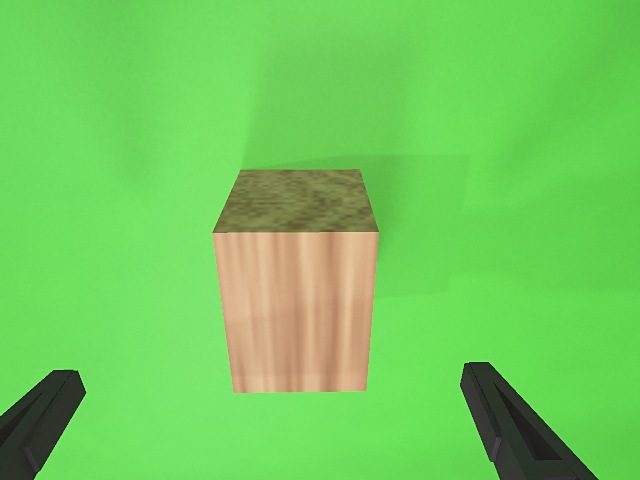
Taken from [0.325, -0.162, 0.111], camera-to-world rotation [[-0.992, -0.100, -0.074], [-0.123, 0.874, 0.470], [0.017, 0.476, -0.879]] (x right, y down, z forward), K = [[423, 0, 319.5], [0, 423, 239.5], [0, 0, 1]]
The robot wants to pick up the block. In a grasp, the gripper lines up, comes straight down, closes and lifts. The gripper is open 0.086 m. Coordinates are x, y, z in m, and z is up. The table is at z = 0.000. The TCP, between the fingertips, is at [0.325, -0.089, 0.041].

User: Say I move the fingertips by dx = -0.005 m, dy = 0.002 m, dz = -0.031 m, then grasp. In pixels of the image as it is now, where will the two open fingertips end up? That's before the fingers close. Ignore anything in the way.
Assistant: [151, 305] and [442, 300]

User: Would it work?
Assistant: Yes.
